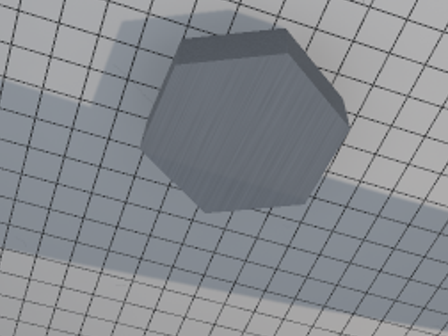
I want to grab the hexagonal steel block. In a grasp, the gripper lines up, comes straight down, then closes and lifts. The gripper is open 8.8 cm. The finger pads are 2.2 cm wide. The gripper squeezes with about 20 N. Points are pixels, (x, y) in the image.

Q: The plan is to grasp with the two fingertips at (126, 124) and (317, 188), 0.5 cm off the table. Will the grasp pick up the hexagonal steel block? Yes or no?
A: Yes
